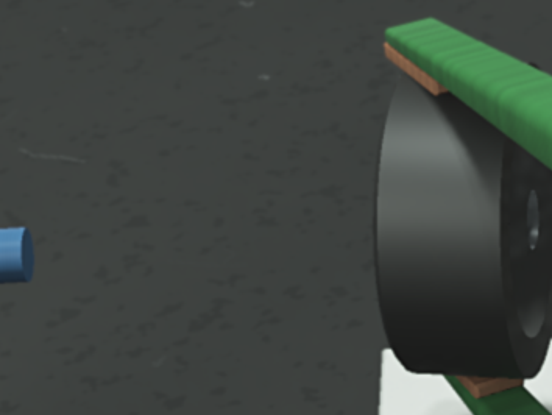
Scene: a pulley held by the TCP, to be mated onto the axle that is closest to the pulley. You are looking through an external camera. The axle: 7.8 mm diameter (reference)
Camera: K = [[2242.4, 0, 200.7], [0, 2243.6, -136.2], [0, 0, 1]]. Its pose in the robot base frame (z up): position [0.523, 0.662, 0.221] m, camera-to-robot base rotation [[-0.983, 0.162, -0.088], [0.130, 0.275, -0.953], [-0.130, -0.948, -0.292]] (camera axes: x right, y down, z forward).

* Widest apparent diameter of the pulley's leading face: 310 px
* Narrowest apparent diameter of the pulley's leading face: 76 px
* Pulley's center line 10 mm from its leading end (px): (480, 218)
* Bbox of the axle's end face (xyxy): [20, 227, 34, 281]
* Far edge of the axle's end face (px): (33, 254)
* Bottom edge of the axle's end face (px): (28, 282)
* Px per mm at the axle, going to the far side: 1.7
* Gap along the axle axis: 56 mm
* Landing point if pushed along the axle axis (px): (33, 240)
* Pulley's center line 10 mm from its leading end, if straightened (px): (482, 211)
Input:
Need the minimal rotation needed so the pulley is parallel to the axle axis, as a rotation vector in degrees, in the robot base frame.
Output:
[0, 0, 11]
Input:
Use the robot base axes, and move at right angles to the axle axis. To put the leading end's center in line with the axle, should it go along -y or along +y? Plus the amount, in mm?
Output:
4 mm +y
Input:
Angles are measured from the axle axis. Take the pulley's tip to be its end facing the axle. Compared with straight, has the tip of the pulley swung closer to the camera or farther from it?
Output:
farther
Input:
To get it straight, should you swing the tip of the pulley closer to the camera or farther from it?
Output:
closer
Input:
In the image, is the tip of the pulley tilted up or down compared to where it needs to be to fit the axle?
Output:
up
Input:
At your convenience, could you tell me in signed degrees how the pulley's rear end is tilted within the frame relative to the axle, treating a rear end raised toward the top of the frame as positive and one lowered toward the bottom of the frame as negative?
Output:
-5°
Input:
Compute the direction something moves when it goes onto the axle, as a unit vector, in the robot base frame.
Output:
[0.97, -0.25, 0.00]
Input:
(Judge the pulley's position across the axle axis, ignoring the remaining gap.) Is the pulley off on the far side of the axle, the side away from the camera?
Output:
Yes
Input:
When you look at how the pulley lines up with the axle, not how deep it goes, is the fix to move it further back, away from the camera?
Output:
No
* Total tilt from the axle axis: 11 degrees
